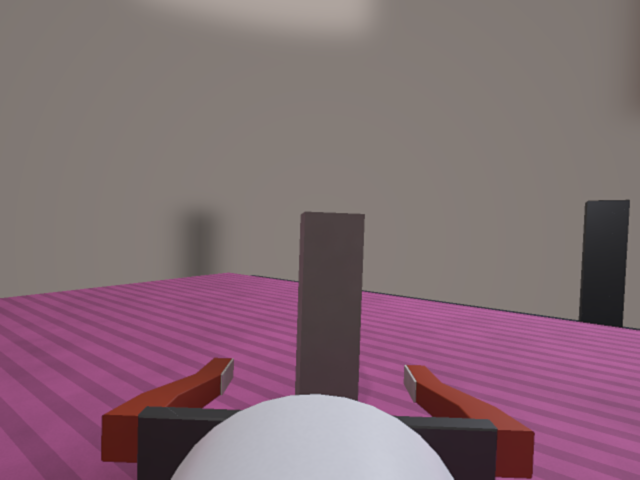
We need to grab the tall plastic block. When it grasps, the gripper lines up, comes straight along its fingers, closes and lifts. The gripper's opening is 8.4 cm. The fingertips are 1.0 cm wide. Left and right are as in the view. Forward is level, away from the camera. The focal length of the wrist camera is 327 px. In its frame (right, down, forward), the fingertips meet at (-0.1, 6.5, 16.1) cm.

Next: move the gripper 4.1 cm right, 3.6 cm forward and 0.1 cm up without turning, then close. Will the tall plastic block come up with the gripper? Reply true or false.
false

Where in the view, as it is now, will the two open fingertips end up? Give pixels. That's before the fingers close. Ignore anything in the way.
(316, 342) and (455, 347)
